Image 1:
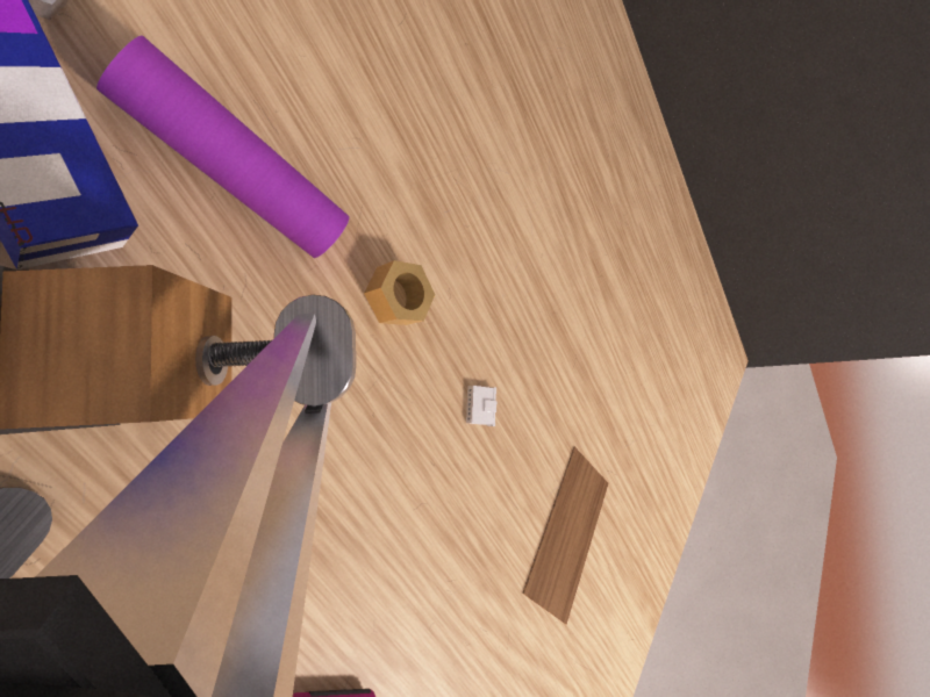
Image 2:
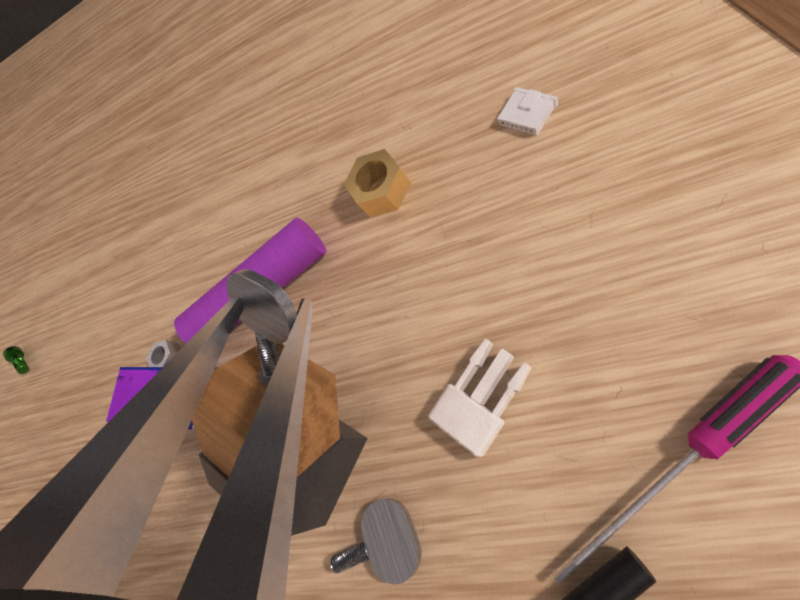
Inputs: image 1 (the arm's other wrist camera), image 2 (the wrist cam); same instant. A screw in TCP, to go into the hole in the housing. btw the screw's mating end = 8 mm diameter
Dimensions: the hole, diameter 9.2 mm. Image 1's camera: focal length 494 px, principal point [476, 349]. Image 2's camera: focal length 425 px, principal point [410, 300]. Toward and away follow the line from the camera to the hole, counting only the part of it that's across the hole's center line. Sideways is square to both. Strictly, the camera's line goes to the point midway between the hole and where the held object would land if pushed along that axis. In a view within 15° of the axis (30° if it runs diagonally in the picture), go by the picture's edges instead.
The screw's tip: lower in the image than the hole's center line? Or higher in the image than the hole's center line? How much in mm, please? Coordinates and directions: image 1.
1.8 mm higher
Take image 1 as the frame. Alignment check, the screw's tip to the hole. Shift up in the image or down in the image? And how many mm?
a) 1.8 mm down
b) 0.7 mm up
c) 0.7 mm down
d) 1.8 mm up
a
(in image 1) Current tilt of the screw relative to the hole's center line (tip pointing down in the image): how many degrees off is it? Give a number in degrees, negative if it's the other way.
0.0
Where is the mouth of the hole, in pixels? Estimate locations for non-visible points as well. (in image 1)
[215, 360]
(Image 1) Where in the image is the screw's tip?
[214, 354]
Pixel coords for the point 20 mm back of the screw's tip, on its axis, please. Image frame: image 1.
[277, 351]
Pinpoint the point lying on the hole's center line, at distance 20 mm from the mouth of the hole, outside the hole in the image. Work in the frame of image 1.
[278, 357]
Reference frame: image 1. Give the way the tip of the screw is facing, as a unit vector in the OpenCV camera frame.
[-1.00, 0.05, -0.01]
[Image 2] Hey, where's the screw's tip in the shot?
[272, 371]
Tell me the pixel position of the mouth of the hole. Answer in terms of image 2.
[278, 371]
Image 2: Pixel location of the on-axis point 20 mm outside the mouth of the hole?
[271, 332]
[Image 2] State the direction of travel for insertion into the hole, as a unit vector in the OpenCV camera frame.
[-0.04, 0.84, 0.53]
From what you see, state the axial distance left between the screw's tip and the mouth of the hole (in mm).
0.1
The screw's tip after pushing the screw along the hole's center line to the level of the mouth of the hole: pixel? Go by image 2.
[272, 371]
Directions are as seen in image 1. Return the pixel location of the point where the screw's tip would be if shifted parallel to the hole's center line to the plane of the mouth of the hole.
[213, 354]
